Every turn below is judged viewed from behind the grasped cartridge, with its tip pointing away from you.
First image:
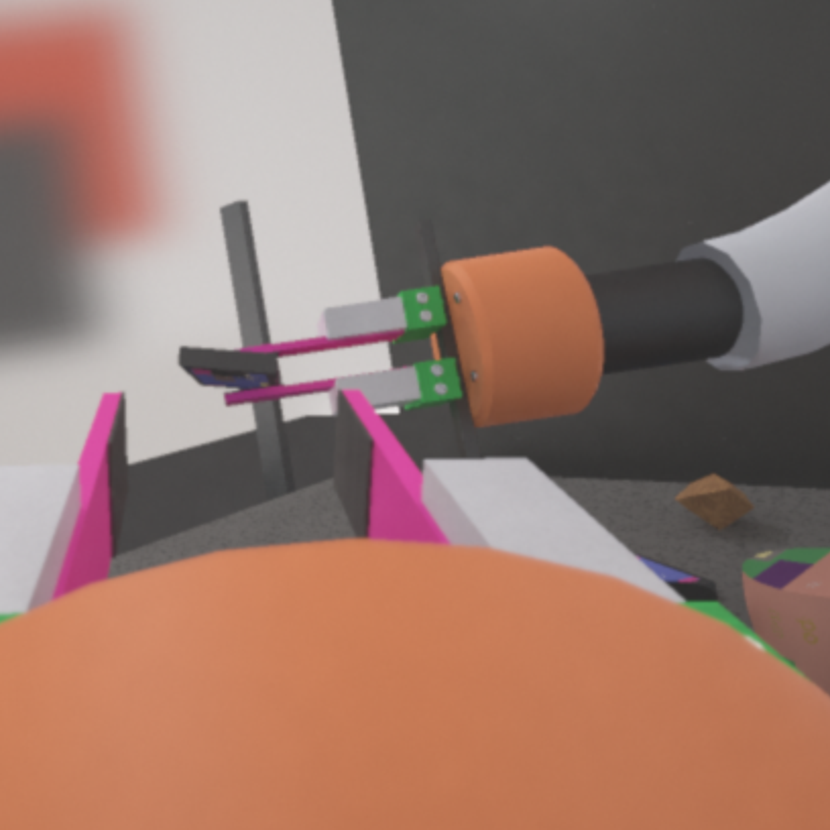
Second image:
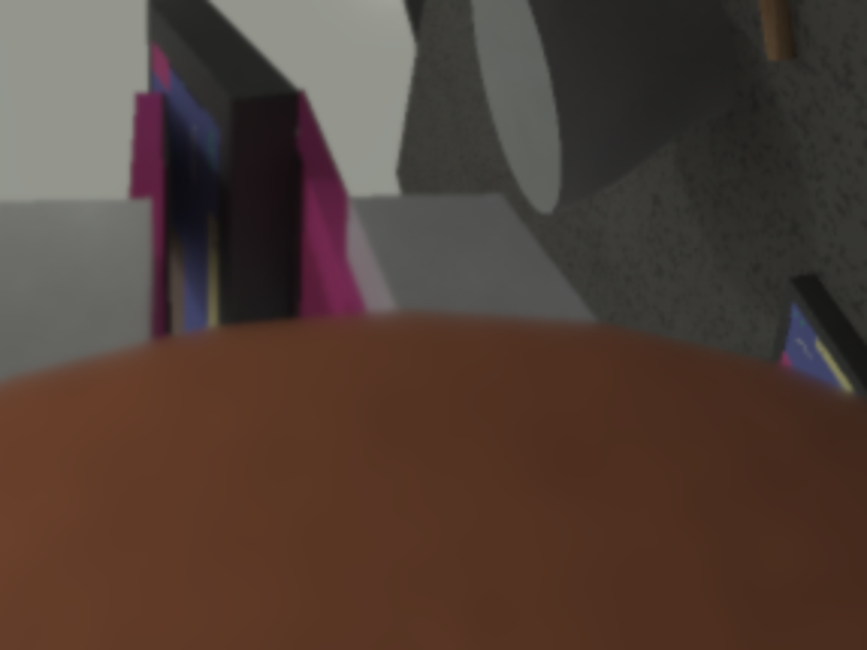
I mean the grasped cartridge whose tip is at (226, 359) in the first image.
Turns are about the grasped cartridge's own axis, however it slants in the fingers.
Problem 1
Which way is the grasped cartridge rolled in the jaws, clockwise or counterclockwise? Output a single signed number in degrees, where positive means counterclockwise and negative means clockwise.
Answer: 14.0
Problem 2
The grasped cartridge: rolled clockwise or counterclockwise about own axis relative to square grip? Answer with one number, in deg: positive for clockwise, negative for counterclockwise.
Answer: -14.0
